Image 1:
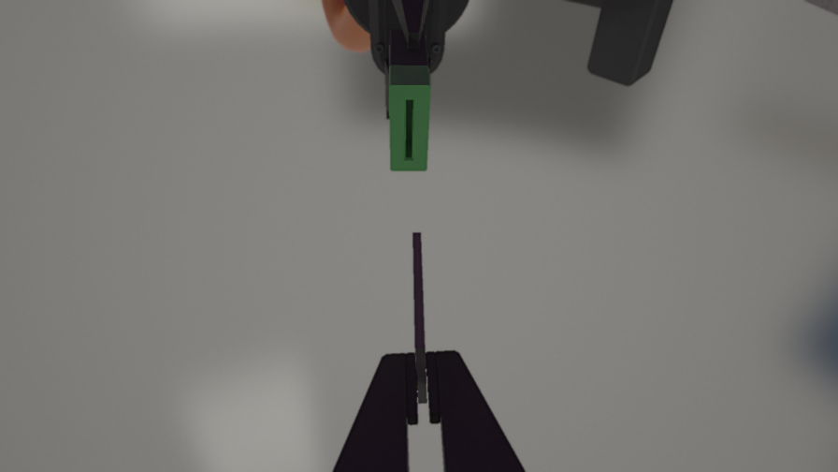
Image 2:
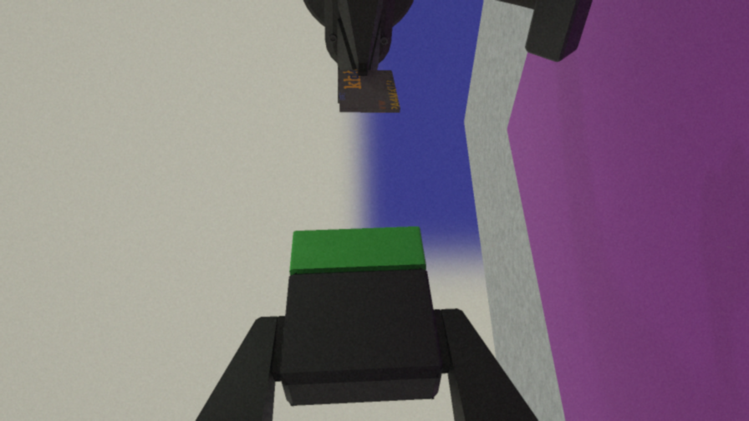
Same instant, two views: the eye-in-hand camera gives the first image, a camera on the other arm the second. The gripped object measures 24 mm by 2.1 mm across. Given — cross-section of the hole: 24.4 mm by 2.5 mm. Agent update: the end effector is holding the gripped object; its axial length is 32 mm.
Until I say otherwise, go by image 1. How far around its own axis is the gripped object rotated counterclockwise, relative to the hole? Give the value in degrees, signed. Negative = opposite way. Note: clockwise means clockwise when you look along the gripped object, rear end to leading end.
3
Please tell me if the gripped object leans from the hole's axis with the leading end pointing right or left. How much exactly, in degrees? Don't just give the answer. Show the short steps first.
Leading end at [418, 264]
30 mm back along its center line: [421, 369]
If it were straight, that would be at [423, 367]
The difference has a component of 1.9 px left
At about 4.63 px/mm, that's 1.9 / 4.63 = 0.4 mm
Its rear end leans asin(0.4 / 30) = 1° that way, so its leading end points right
=> Right, 1 degree
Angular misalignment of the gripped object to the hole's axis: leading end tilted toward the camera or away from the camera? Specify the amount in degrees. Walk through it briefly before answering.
Leading end at [418, 264]
30 mm back along its center line: [421, 369]
If it were straight, that would be at [423, 367]
The difference has a component of 2.0 px away from the camera
At about 2.5 px/mm, that's 2.0 / 2.5 = 0.8 mm
Its rear end leans asin(0.8 / 30) = 2° that way, so its leading end points toward the camera
=> Toward, 2 degrees
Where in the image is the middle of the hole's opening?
[409, 131]
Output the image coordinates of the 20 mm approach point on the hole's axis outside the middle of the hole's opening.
[410, 165]
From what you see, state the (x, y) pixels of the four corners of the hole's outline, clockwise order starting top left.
[406, 100], [413, 100], [412, 158], [405, 158]
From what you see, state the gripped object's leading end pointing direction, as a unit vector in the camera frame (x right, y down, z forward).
[-0.02, -0.72, 0.69]
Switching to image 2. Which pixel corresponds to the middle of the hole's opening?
[357, 245]
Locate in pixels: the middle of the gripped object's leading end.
[370, 110]
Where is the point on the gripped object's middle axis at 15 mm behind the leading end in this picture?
[367, 91]
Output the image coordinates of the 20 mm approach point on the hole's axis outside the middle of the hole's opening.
[355, 198]
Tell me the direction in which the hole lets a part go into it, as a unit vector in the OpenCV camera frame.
[0.05, 0.69, -0.72]
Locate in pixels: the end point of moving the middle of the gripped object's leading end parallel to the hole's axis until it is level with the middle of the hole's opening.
[380, 242]
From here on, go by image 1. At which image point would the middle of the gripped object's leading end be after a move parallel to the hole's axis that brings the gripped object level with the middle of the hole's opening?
[411, 114]
